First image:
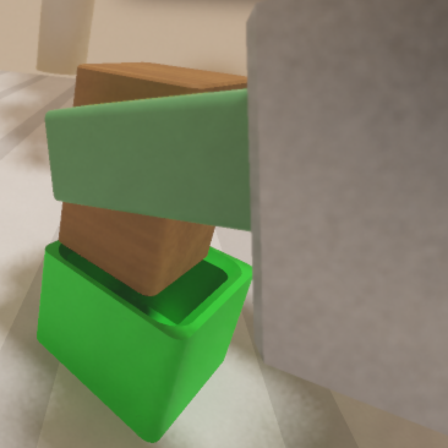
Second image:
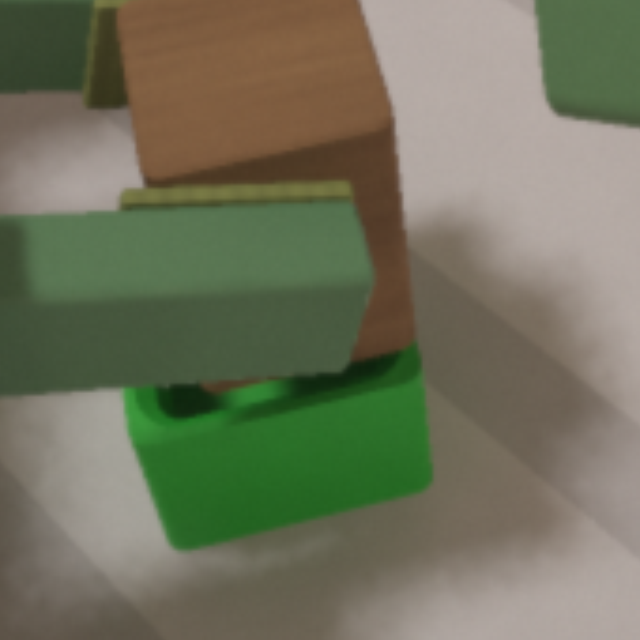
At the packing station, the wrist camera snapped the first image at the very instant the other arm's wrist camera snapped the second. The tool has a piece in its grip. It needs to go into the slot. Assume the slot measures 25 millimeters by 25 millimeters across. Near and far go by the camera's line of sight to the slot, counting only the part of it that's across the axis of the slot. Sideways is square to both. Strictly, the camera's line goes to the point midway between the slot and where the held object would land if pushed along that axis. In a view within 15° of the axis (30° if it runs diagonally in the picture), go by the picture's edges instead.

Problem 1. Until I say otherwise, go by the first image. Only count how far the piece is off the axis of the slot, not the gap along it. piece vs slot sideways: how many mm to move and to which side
3.7 mm, right

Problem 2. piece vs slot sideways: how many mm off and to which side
3.7 mm, left

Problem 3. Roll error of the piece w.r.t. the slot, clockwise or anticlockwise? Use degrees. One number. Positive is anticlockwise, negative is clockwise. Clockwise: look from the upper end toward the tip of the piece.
0.0

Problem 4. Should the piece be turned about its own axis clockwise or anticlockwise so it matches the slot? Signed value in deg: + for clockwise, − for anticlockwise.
0.0

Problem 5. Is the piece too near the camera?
No

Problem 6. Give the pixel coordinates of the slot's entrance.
[148, 258]

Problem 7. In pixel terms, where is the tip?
[131, 247]

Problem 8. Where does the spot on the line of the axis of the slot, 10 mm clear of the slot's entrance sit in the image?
[157, 215]

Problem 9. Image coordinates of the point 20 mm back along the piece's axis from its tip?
[148, 160]

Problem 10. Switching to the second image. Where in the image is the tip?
[292, 283]

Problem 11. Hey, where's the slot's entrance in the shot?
[255, 291]

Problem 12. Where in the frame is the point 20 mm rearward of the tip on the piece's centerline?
[270, 170]

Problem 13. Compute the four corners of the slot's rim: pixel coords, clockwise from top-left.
[130, 228], [342, 180], [390, 359], [156, 415]

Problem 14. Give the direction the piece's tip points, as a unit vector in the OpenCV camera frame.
[0.06, 0.71, 0.70]

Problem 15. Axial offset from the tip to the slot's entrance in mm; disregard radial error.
0.1 mm

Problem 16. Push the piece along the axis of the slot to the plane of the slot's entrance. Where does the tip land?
[292, 284]

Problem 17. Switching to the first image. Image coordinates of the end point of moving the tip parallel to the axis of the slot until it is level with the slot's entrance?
[131, 248]
